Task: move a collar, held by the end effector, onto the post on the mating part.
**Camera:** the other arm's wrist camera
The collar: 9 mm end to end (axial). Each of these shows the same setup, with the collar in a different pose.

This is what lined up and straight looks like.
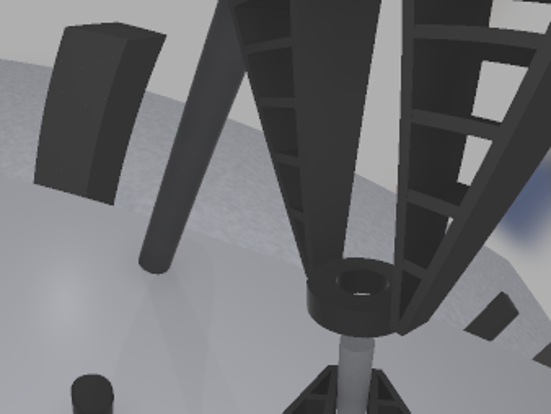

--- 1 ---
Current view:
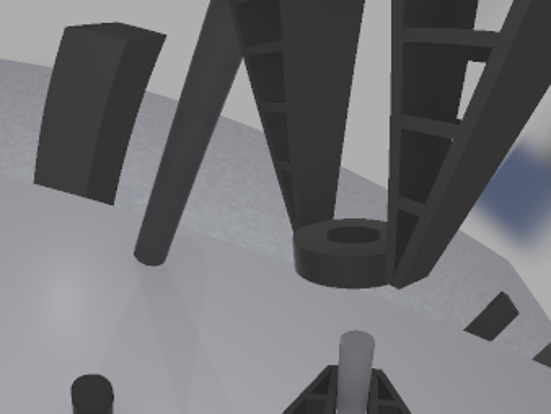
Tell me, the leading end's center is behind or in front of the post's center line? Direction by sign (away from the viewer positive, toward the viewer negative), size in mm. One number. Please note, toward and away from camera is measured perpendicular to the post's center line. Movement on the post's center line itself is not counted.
-3.3
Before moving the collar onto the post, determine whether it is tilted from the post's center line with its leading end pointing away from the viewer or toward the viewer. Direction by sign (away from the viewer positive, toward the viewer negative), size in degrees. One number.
-4.0
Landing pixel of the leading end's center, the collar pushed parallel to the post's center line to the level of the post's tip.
(348, 346)

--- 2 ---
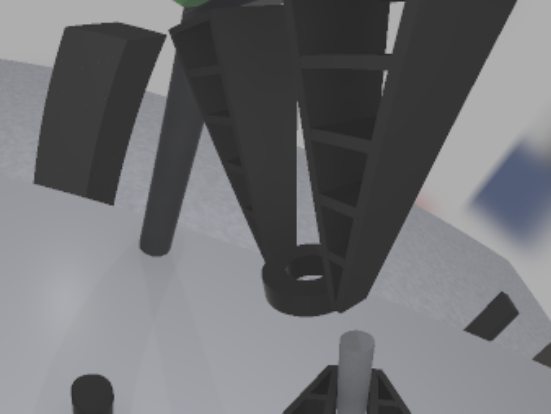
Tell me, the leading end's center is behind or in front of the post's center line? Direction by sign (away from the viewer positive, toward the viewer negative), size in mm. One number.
17.6
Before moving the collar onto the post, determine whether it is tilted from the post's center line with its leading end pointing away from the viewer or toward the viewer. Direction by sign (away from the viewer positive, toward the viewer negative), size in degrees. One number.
5.8
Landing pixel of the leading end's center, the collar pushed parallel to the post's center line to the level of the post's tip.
(311, 309)

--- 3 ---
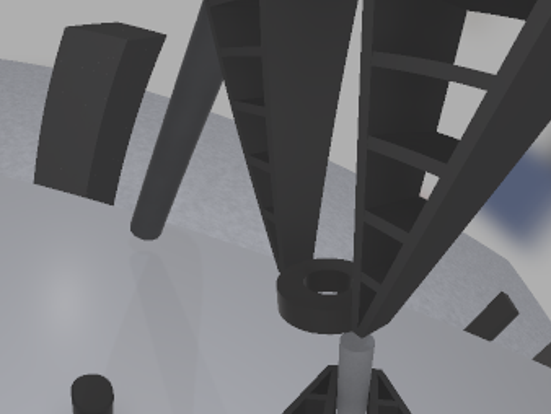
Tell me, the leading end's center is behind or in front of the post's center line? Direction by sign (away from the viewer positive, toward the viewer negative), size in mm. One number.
5.6
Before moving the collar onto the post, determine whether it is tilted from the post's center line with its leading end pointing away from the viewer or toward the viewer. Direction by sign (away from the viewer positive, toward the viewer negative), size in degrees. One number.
0.5
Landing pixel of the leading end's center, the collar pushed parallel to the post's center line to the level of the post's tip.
(327, 329)

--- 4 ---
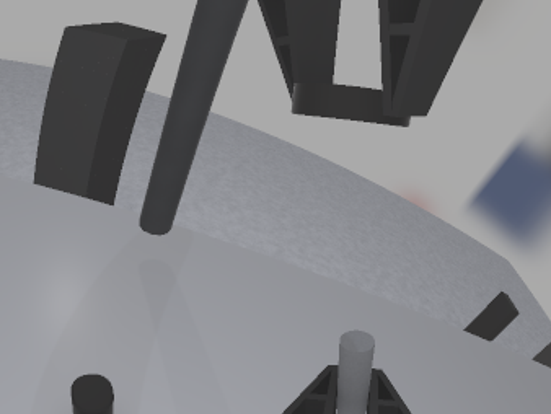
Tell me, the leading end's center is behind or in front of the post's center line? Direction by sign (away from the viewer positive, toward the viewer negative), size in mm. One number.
12.7
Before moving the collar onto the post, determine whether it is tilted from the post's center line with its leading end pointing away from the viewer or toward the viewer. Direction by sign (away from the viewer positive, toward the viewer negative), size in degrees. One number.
-3.0
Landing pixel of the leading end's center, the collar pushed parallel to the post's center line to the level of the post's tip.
(339, 317)

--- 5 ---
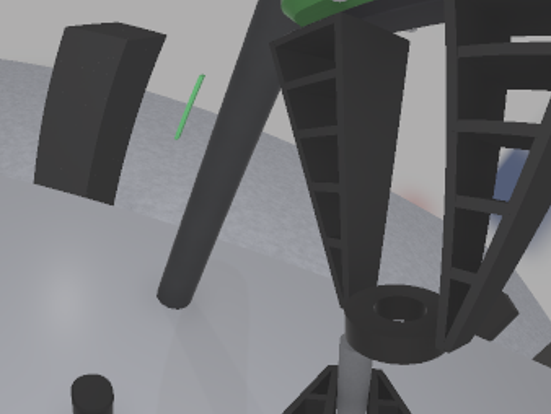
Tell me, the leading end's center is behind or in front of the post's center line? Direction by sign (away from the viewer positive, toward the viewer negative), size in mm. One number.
-4.9
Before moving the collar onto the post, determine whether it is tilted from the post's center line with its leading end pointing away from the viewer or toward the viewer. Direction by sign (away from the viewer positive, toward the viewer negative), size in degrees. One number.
-4.1
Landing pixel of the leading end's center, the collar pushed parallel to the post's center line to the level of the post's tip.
(395, 355)

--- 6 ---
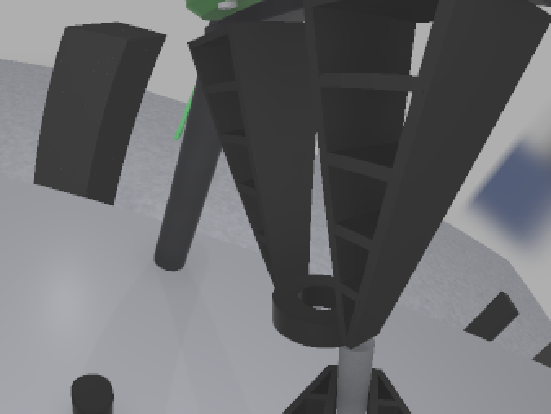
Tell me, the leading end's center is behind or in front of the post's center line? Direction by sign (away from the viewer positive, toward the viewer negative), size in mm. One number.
6.8
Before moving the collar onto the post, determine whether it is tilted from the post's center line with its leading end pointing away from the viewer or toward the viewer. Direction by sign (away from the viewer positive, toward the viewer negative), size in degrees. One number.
-2.4
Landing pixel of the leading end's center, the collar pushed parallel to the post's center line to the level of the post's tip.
(320, 326)

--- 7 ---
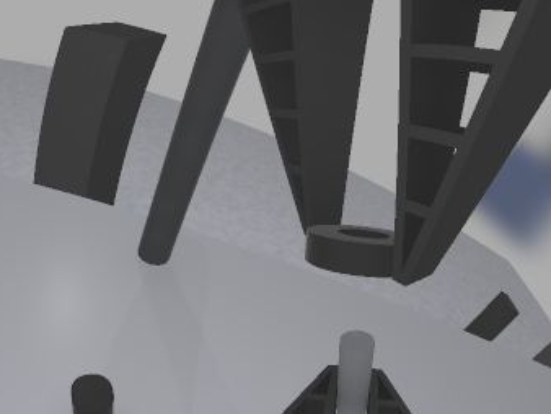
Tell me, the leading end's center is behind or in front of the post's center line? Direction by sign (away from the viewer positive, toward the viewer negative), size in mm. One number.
1.9
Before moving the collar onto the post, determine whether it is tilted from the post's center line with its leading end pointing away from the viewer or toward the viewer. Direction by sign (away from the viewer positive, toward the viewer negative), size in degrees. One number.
-13.4
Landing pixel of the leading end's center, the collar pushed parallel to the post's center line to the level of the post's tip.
(354, 337)
